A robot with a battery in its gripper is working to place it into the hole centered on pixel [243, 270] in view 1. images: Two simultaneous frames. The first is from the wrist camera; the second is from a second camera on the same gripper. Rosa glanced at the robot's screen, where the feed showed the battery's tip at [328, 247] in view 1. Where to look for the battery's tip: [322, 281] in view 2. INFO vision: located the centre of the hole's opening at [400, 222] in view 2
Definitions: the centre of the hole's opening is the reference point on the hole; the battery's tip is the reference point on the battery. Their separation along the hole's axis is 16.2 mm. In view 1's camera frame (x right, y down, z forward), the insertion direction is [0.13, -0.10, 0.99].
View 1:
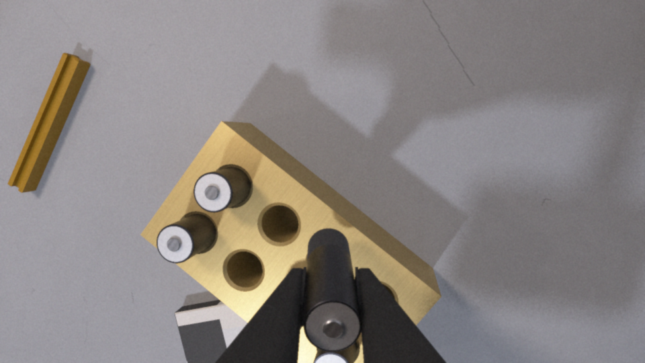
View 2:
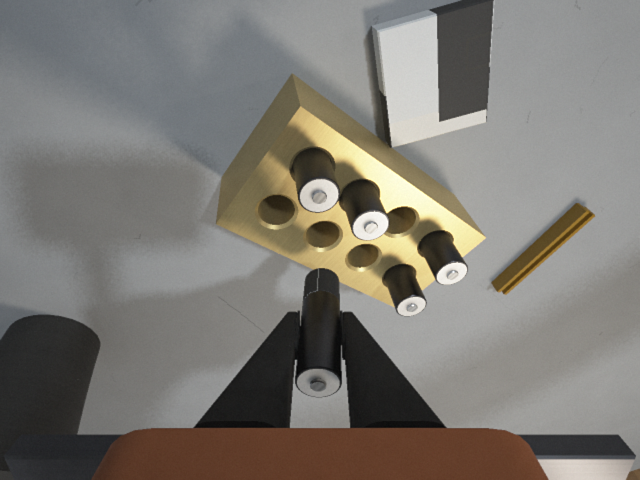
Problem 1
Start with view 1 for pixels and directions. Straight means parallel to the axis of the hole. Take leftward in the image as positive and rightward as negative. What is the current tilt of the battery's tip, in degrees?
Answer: 9°

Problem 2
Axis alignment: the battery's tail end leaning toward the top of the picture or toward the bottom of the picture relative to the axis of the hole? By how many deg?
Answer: Down, 8 degrees

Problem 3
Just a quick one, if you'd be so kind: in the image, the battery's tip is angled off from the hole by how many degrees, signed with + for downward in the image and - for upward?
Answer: -8°

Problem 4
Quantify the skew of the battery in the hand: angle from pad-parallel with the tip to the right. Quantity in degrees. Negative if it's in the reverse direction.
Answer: -2

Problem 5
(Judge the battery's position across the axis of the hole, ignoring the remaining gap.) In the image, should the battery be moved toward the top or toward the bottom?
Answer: Bottom

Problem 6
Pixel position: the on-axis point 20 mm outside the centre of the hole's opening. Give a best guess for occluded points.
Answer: [225, 287]

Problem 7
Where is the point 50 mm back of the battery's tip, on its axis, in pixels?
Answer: [332, 327]

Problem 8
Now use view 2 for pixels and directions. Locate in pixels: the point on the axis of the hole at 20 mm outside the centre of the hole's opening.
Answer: [415, 253]

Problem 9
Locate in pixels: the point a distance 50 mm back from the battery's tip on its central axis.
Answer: [318, 383]

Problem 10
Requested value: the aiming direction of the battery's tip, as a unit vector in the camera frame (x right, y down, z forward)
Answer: [0.03, -0.52, 0.85]

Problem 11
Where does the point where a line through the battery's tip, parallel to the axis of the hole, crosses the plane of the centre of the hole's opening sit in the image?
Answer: [317, 255]

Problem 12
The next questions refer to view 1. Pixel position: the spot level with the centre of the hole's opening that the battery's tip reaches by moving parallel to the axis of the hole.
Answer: [334, 236]
